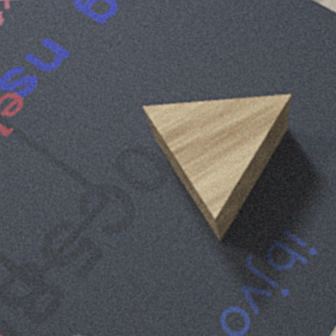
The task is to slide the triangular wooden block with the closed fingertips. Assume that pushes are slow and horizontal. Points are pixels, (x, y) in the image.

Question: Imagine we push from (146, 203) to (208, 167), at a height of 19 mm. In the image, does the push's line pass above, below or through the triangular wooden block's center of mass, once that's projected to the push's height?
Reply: Below it

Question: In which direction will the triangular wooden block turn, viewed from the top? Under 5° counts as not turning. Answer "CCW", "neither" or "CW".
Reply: CCW
